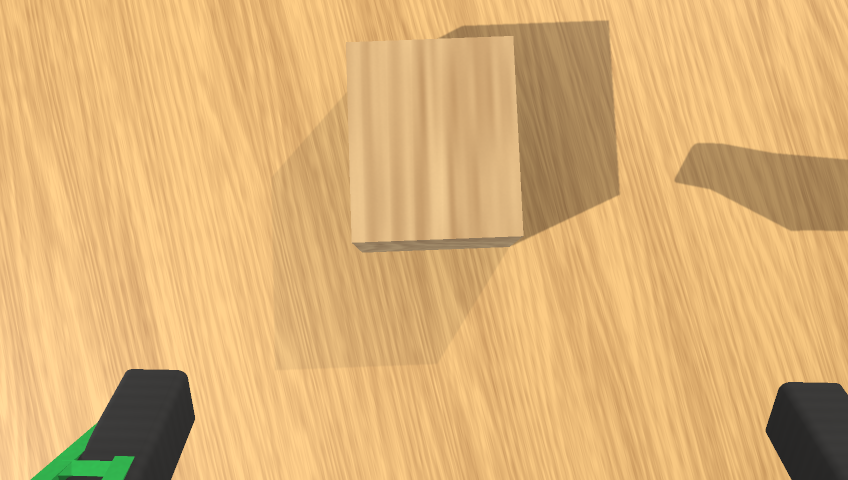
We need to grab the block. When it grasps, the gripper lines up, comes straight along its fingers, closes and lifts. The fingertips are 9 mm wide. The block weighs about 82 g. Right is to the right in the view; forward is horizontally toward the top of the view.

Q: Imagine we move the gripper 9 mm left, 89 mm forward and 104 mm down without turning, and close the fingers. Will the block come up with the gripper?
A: Yes.

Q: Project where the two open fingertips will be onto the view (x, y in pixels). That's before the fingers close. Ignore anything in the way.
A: (273, 80) and (584, 86)

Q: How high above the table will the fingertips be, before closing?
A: 35 mm

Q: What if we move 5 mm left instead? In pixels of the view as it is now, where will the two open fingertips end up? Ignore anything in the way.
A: (162, 396) and (741, 407)

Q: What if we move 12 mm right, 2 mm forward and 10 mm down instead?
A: (273, 378) and (810, 389)
